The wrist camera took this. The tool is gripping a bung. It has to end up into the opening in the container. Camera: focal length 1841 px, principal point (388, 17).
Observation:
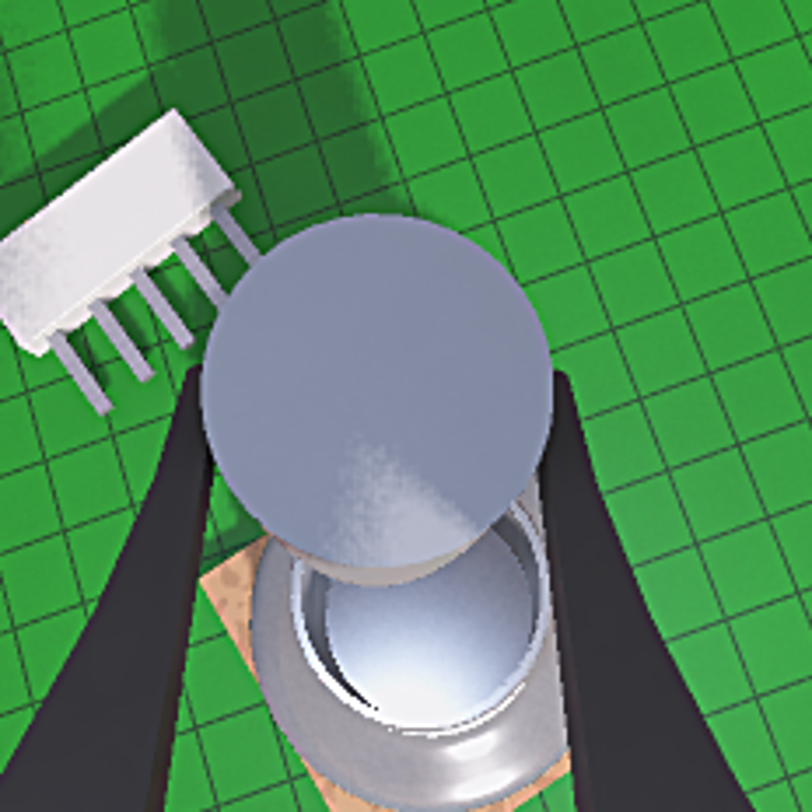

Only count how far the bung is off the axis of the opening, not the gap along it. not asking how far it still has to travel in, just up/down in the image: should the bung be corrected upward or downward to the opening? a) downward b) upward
a
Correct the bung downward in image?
Yes
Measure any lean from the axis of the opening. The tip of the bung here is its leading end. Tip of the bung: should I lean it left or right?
Right.
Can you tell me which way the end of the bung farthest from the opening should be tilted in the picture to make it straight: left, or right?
Left
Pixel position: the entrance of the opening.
(420, 589)
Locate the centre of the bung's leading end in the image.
(376, 457)
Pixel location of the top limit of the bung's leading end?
(376, 335)
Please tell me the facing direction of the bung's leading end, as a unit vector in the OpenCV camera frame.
[-0.01, 0.38, 0.93]
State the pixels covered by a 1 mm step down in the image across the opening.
9.7
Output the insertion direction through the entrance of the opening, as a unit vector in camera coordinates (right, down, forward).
[0.05, 0.37, 0.93]
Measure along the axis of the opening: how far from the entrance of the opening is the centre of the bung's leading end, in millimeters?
Can't tell exactly from nearly end-on: about 25 to 46 mm. A side view would settle it.
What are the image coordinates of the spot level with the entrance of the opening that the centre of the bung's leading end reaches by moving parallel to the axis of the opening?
(392, 501)
